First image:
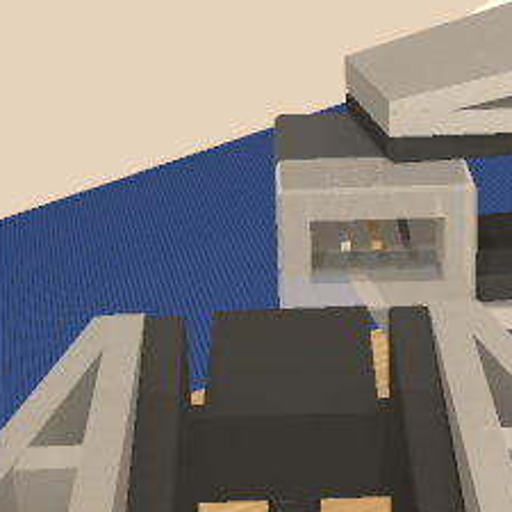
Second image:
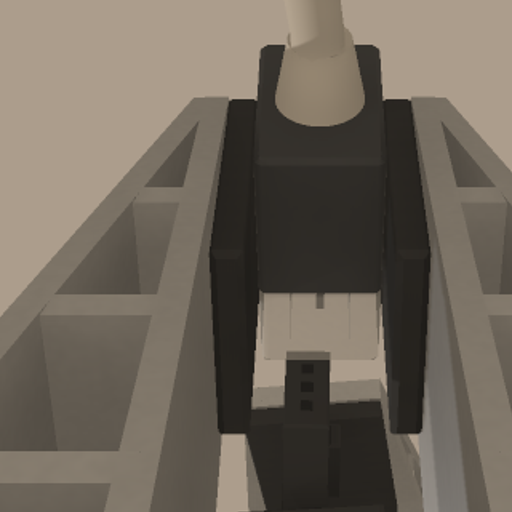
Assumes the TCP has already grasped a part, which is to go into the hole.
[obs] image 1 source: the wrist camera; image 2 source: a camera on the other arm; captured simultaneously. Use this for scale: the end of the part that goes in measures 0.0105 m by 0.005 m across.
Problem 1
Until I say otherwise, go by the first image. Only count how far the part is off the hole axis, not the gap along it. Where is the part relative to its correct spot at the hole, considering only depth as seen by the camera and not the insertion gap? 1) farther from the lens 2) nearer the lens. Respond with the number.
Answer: 2

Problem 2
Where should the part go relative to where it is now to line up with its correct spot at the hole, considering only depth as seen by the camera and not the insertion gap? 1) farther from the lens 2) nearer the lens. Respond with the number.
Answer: 1

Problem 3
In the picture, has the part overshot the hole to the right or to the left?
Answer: It has overshot to the left.

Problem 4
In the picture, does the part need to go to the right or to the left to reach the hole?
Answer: It needs to go to the right.

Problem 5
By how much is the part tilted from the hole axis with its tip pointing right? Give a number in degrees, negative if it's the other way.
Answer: 1.0

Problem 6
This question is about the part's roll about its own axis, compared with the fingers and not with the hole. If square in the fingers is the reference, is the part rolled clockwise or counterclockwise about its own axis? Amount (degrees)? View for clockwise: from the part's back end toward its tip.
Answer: 0.0 degrees

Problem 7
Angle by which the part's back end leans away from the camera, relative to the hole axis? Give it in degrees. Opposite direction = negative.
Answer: -0.9

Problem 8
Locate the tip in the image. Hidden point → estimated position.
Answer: (291, 340)

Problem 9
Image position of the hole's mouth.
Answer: (377, 250)

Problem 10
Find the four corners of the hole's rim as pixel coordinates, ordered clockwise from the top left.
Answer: (309, 221), (444, 217), (444, 280), (311, 284)

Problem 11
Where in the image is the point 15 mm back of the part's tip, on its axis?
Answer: (292, 430)

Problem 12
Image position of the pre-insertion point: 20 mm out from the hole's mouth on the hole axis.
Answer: (395, 344)

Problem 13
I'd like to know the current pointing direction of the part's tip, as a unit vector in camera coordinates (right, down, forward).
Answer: [0.01, -0.36, 0.93]

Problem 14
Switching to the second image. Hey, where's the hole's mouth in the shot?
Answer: (319, 297)

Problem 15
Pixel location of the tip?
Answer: (307, 386)

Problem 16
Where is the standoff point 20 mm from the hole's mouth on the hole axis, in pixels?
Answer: (319, 428)

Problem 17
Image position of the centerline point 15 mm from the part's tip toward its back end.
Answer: (306, 467)

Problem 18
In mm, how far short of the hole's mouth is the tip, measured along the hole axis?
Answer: 22.3 mm

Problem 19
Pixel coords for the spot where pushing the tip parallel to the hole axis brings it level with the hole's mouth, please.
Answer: (305, 242)

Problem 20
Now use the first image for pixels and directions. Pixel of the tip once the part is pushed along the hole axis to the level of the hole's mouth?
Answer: (286, 236)

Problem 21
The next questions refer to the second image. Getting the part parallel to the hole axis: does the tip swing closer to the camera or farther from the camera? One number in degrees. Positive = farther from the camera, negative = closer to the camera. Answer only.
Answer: 1.1

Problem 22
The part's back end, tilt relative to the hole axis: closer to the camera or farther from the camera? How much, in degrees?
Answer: Farther, 1.1 degrees
